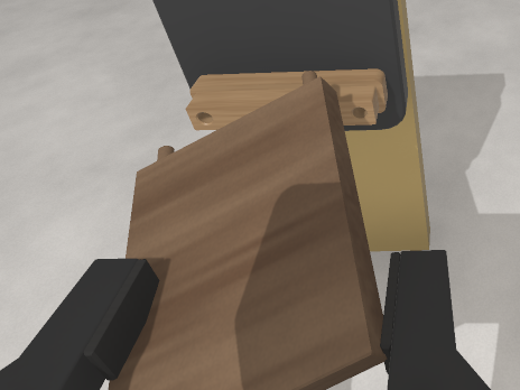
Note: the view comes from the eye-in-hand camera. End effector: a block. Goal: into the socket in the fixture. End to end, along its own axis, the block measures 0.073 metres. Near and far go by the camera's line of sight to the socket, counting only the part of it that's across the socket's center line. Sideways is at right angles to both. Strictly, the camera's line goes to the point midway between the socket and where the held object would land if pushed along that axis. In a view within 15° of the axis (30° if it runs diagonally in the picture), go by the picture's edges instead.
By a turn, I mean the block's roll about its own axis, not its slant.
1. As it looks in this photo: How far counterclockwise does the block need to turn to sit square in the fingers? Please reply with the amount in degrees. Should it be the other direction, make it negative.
-18
